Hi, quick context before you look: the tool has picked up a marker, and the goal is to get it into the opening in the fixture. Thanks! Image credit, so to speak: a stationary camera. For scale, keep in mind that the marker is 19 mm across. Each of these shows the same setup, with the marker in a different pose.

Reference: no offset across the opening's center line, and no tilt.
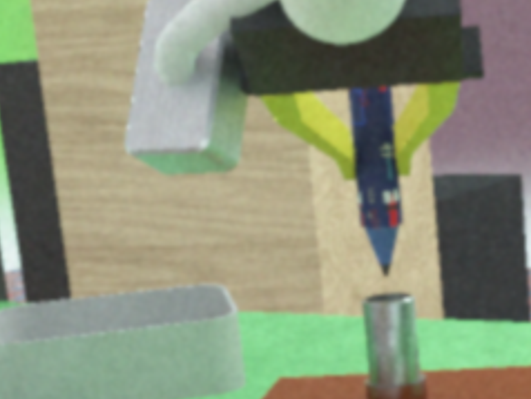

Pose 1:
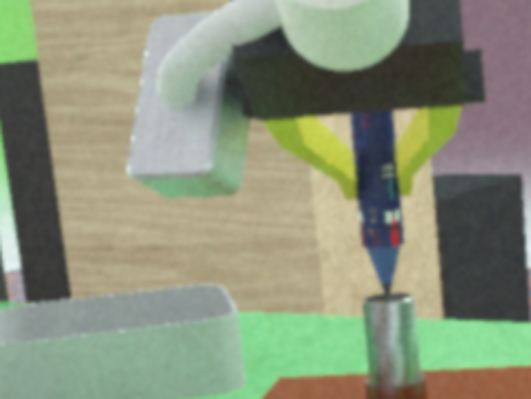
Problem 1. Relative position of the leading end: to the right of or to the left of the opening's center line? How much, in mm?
left, 0.1 mm
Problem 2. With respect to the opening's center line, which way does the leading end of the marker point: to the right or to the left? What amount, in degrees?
0°
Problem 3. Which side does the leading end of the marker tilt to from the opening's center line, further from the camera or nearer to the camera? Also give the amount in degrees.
further, 1°
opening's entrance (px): (388, 297)
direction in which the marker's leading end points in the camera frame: [0.07, 0.96, 0.26]
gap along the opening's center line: 1.1 mm
